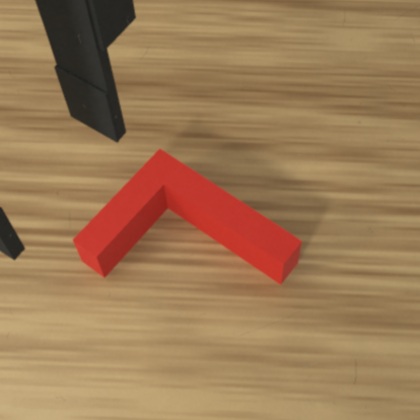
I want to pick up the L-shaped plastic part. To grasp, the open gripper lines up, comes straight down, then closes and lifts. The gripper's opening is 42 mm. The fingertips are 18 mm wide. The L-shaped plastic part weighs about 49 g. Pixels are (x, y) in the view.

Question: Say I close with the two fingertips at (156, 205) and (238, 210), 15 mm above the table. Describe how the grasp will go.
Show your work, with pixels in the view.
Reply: Way in: a finger hits the L-shaped plastic part at (156, 180).
Answer: A finger hits the L-shaped plastic part on the way in.
